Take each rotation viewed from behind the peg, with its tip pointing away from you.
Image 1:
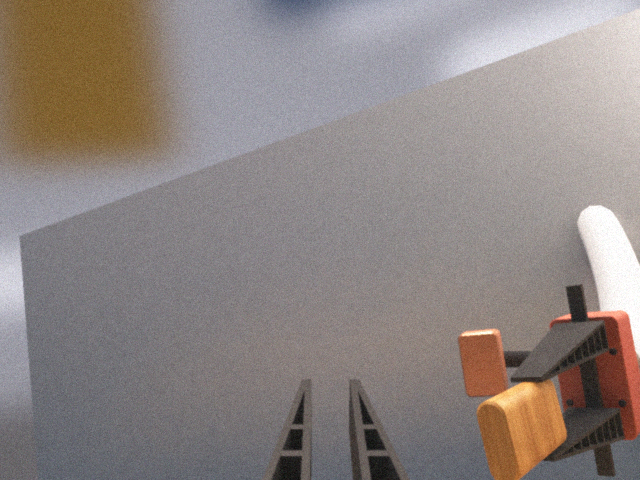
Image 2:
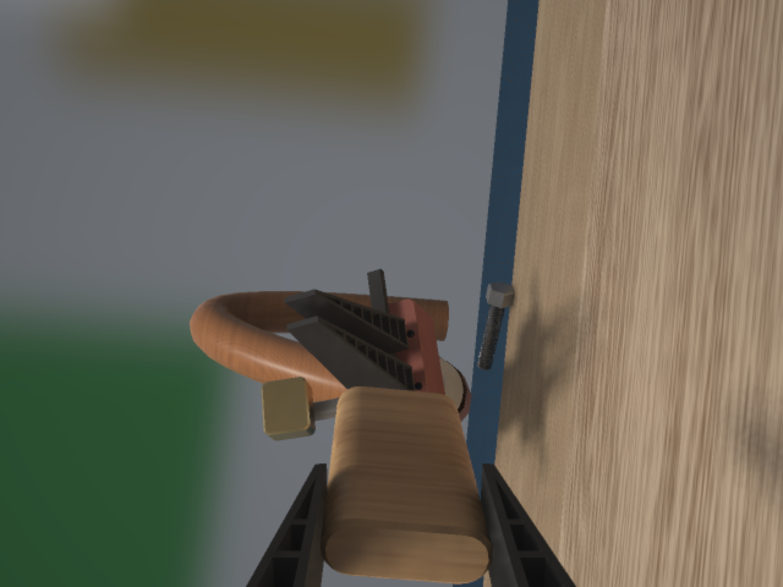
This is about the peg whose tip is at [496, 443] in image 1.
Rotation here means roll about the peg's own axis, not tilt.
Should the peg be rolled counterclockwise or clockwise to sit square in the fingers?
counterclockwise

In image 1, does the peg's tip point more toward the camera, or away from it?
toward
